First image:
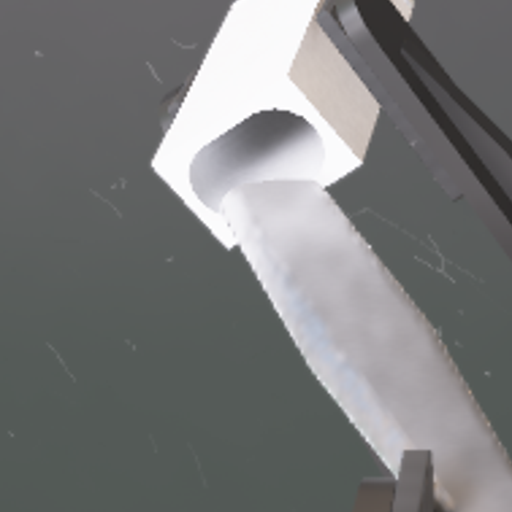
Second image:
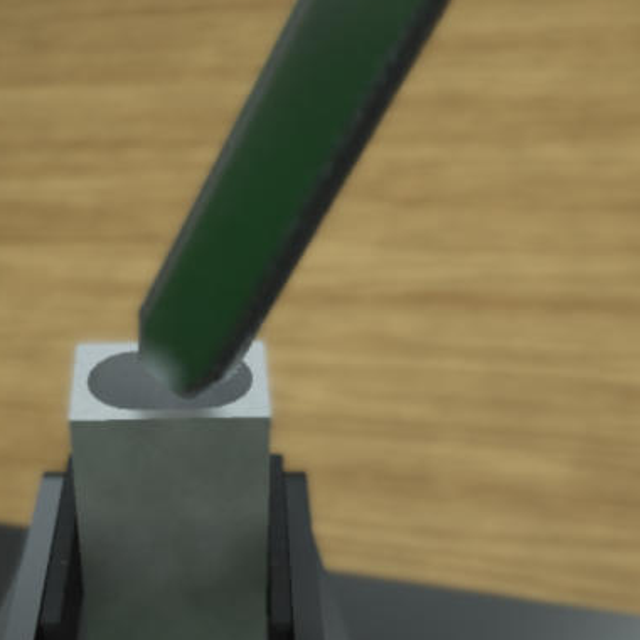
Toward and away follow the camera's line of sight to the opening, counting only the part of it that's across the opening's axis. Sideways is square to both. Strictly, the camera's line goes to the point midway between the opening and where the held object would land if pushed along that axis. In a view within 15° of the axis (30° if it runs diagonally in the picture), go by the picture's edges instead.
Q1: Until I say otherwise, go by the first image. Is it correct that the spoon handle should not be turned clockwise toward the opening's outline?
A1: Yes
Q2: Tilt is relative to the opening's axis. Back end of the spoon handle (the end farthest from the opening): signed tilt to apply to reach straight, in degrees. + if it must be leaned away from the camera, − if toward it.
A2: 21°
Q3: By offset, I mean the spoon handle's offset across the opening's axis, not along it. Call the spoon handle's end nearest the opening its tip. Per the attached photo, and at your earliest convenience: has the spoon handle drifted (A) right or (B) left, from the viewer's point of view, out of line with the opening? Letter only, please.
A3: A
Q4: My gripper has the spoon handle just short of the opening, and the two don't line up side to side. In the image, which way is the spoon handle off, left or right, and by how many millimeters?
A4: Right, 1.9 mm
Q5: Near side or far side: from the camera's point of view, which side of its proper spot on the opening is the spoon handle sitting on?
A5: Far side
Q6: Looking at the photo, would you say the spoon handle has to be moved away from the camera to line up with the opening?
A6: No
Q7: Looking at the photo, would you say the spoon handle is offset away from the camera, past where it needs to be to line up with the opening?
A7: Yes
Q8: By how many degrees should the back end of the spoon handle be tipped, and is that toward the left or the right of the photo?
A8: 13°, toward the left.
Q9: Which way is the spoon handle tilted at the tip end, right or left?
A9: Left
